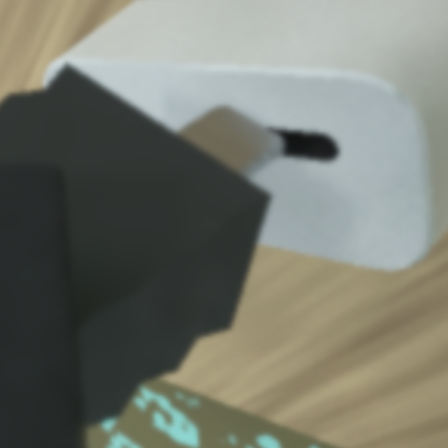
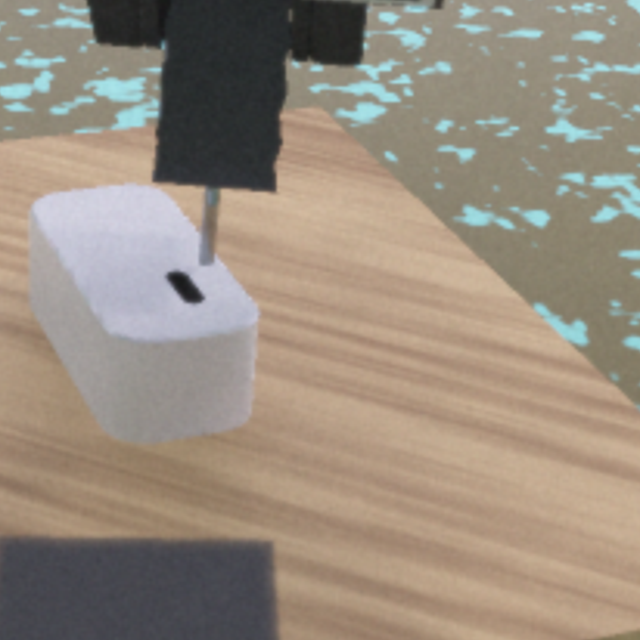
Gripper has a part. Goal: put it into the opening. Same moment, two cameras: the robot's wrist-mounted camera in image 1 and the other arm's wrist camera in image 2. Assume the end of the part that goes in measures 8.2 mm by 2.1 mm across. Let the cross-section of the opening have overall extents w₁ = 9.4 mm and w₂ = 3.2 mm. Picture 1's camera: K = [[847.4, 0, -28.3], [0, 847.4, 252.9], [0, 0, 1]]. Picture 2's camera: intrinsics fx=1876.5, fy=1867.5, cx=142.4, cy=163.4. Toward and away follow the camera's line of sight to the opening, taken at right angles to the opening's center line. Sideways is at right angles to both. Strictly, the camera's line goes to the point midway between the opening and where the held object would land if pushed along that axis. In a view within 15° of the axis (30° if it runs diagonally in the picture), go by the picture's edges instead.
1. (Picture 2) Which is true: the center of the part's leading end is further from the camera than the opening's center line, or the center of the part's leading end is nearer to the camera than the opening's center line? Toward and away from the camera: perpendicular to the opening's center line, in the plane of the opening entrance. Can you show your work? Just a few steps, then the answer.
Picture 2: leading end at (206, 256), opening at (184, 287)
Picture 1: leading end at (251, 128), opening at (291, 143)
Let g be the gap along the axis, d the offset away from picture 2's camera, and s the offset to the right in picture 2
s ≈ 2.7 mm
In picture 2 it looks 4.3 mm out along the axis: 0.87 g + 0.49 d = 4.3
In picture 1 it looks -3.6 mm across the axis (right is positive): -0.93 d - 0.36 s = -3.6
Solving: g = 3.4 mm, d = 2.8 mm
Final answer: further

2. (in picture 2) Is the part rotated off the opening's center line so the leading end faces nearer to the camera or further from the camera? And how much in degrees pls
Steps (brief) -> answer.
Leading end at (206, 256)
30 mm back along its center line: (225, 44)
If it were straight, that would be at (218, 53)
The difference has a component of 12.1 px further from the camera
At about 2.86 px/mm, that's 12.1 / 2.86 = 4.2 mm
Its tail end leans asin(4.2 / 30) = 8° that way, so its leading end points nearer to the camera
Final answer: 8° nearer

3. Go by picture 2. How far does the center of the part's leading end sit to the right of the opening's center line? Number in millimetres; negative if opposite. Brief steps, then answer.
Leading end at (206, 256), opening at (184, 287)
Gap along the axis ≈ 3.3 mm
Pushed straight in, it lands at (205, 278)
Its miss has a component of 19.6 px to the right
Scale that way ≈ 7.33 px/mm
Offset = 19.6 / 7.33 = 2.7 mm
Final answer: 2.7

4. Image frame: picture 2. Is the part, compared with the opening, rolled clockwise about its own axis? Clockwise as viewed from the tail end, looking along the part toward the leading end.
yes

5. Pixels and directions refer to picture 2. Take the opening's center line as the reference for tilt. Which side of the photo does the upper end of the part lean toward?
The right.
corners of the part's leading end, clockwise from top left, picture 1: (222, 101), (286, 139), (281, 155), (219, 117)
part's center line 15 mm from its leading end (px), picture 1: (137, 203)
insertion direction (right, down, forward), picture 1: [0.68, -0.58, 0.44]
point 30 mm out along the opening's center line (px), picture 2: (196, 85)
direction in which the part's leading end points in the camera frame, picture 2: [-0.07, 0.95, 0.30]
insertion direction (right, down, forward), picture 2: [-0.04, 0.90, 0.43]
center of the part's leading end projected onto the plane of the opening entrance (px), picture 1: (270, 109)
